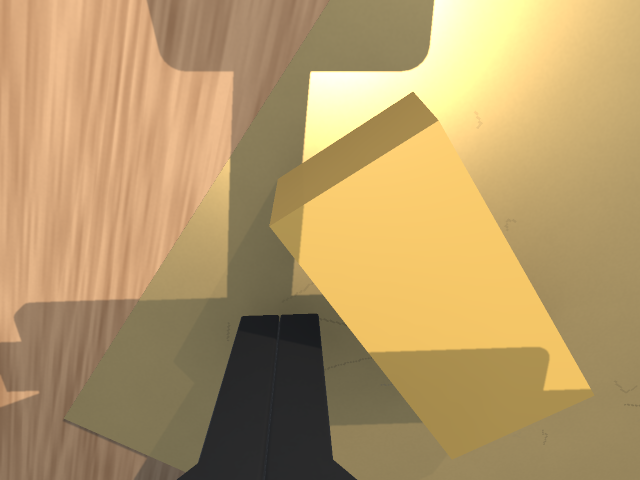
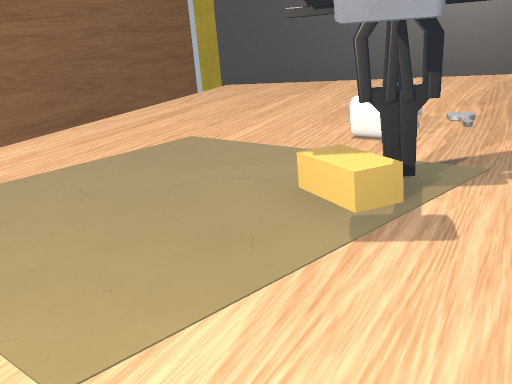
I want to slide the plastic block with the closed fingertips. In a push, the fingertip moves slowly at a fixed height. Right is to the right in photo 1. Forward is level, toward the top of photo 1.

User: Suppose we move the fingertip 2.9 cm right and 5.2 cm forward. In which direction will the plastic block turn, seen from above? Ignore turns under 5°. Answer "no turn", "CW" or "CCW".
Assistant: CW
